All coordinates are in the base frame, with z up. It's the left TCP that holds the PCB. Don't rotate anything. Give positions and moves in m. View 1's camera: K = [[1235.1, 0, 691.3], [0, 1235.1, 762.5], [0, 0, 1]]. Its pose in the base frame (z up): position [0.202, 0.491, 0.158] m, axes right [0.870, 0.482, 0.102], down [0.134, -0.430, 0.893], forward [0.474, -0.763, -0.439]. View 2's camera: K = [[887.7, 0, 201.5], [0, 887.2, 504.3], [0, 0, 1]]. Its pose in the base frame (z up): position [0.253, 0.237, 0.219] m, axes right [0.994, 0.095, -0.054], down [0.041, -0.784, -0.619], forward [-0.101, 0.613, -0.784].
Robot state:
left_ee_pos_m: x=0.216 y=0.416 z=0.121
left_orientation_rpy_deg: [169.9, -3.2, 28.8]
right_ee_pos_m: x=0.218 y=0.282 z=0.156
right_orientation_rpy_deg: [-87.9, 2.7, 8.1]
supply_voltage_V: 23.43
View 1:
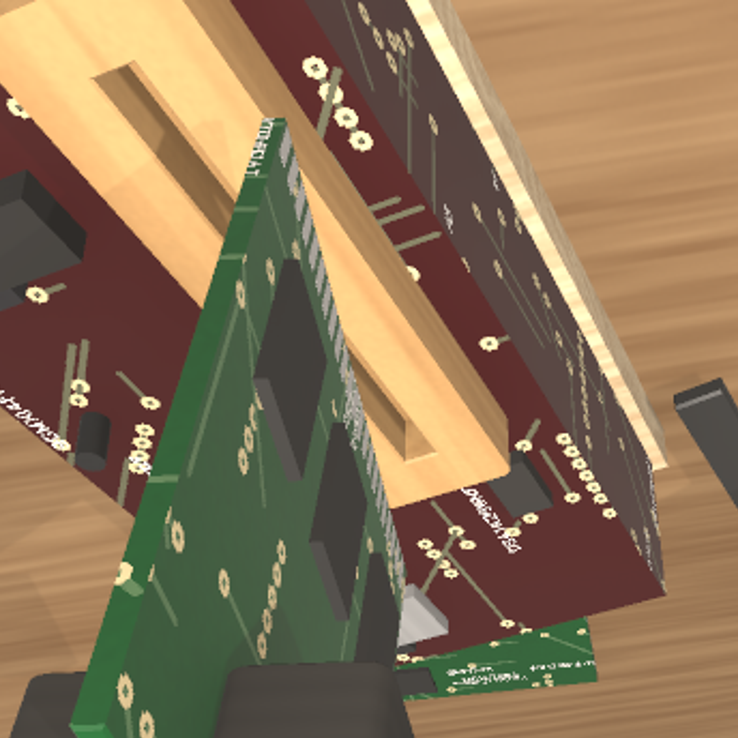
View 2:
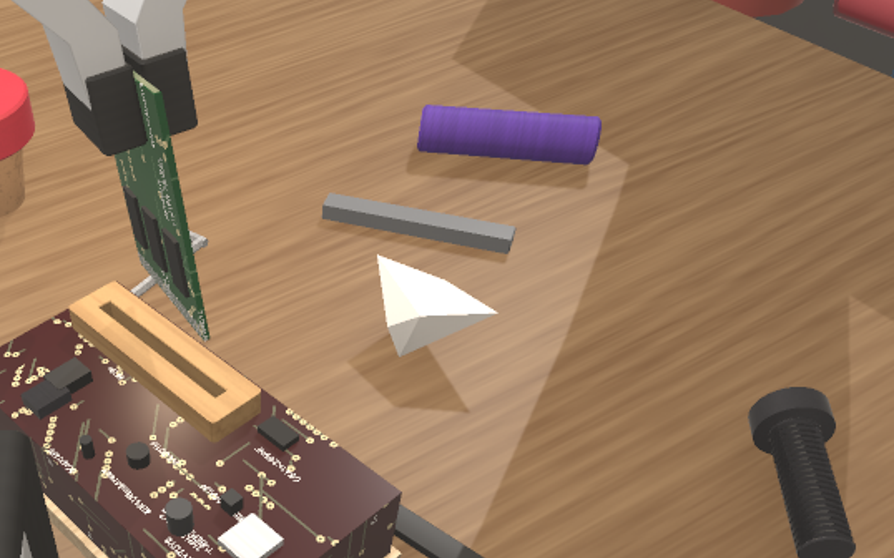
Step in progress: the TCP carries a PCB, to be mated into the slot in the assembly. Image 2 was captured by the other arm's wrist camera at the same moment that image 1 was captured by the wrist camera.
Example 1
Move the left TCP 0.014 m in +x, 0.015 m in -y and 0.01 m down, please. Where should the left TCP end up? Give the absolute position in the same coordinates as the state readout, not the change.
x=0.230 y=0.401 z=0.111
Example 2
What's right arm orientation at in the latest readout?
[-87.9, 2.7, 8.1]
